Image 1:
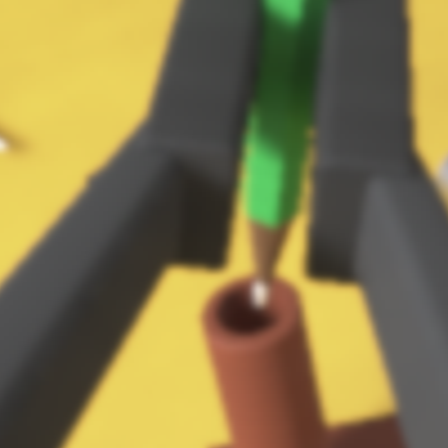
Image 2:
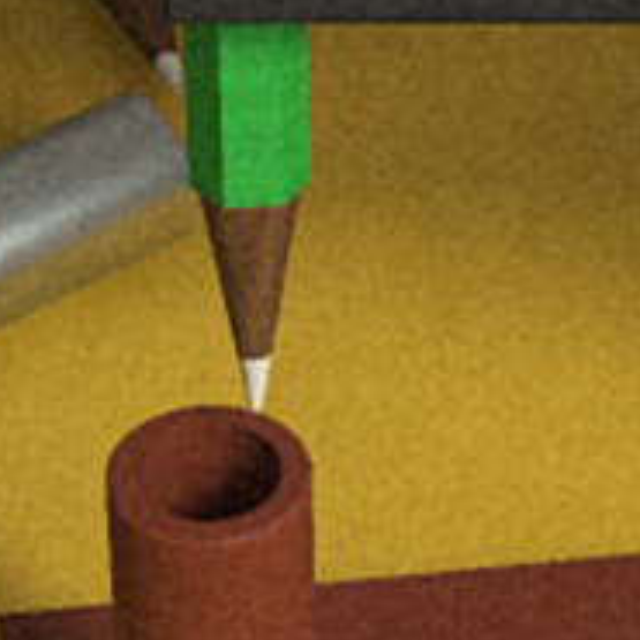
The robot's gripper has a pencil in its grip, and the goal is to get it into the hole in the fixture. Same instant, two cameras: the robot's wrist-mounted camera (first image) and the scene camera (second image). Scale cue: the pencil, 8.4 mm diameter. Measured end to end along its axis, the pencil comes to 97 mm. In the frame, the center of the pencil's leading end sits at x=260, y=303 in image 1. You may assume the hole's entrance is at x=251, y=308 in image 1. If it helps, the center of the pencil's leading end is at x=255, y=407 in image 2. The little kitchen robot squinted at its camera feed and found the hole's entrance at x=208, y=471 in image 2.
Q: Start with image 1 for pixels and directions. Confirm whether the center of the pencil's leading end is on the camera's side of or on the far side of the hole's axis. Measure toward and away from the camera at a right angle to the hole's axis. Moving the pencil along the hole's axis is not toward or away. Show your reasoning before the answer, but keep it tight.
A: Image 1: lower end at x=260, y=303, hole at x=251, y=308
Image 2: lower end at x=255, y=407, hole at x=208, y=471
Let g be the gap along the axis, d the offset away from image 1's camera, and s the offset to the right in image 1
s ≈ 1.5 mm
In image 1 it looks 0.3 mm out along the axis: 0.72 g + 0.69 d = 0.3
In image 2 it looks 3.5 mm across the axis (right is positive): -0.98 d - 0.18 s = 3.5
Solving: g = 4.1 mm, d = -3.8 mm
So: camera's side
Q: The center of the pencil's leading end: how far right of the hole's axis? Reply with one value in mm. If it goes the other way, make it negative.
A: 1.5
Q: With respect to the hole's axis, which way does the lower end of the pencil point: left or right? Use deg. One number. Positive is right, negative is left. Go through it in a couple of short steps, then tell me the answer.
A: Lower end at x=260, y=303
30 mm back along its center line: x=281, y=128
If it were straight, that would be at x=223, y=130
The difference has a component of 56.5 px right
At about 7.98 px/mm, that's 56.5 / 7.98 = 7.1 mm
Its tail end leans asin(7.1 / 30) = 14° that way, so its lower end points left
So: -14
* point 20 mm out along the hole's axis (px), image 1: x=227, y=200
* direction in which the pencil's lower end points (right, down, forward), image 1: [-0.12, 0.86, 0.50]
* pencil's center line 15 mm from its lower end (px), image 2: x=250, y=216
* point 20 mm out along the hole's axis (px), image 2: x=201, y=256
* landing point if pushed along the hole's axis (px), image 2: x=256, y=449
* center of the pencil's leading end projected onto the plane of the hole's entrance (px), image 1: x=265, y=324
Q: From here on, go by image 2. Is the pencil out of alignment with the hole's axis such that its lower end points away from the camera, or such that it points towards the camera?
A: towards
